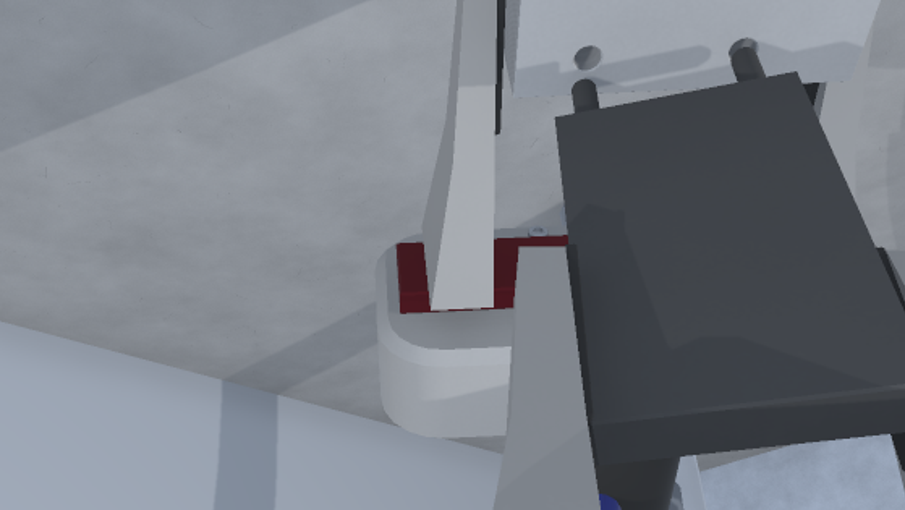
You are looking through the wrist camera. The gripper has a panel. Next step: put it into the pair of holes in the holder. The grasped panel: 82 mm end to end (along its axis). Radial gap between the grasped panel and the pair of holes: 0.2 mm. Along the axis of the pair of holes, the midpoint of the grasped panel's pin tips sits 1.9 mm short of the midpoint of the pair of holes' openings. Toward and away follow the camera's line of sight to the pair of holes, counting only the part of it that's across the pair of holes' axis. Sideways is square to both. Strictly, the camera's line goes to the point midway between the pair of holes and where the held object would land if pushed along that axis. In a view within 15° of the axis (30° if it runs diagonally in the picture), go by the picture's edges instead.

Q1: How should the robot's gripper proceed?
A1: Swing the panel's back end 4° to the right and 4° away from the viewer, pivoting on its tip. Roll it 13° clockwise, as seen from its back end. Move the panel 1.6 mm to the right and 1.7 mm toward the viewer. Then guide it straight in.

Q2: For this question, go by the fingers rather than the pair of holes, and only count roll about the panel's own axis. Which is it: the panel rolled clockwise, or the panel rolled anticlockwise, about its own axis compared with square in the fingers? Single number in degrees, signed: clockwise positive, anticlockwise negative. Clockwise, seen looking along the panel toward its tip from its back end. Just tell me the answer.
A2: -13
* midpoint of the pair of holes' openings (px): [665, 55]
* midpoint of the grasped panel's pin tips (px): [661, 72]
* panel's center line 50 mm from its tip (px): [709, 254]
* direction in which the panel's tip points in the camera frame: [0.06, -0.73, 0.69]
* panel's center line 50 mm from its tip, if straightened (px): [739, 264]
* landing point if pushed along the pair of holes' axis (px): [659, 66]
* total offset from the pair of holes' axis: 2.3 mm
